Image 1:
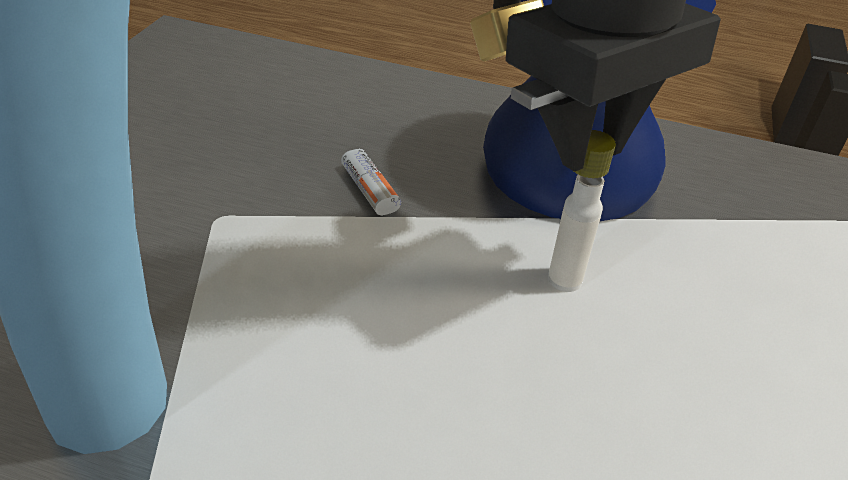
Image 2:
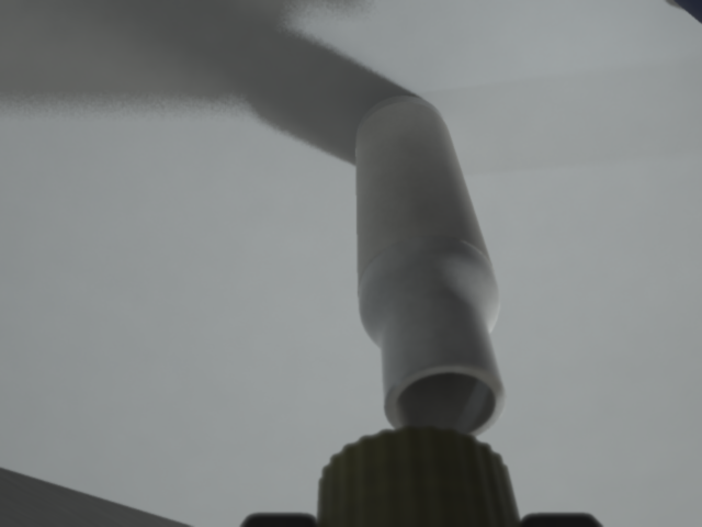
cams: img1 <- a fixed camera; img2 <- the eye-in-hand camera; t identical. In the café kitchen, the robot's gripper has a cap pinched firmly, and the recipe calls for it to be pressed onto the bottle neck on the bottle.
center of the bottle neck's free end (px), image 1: (590, 178)
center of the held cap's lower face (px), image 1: (589, 166)
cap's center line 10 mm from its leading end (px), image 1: (592, 150)
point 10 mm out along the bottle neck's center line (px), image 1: (594, 163)
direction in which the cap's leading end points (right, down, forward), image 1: [-0.06, 0.74, 0.67]
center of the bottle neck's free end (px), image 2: (445, 407)
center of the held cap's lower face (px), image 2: (413, 486)
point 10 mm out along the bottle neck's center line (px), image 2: (456, 479)
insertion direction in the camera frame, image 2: [0.00, -0.59, 0.81]
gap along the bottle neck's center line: 10 mm
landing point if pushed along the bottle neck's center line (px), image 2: (406, 411)
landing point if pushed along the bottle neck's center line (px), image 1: (585, 182)
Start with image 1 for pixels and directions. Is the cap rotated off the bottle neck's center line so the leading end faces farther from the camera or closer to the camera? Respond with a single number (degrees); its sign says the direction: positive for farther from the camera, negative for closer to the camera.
0.0
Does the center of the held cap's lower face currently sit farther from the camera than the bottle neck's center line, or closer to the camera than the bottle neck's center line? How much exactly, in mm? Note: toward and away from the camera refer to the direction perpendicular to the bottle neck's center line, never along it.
4 mm closer
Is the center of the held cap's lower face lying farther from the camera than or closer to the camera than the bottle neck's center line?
closer
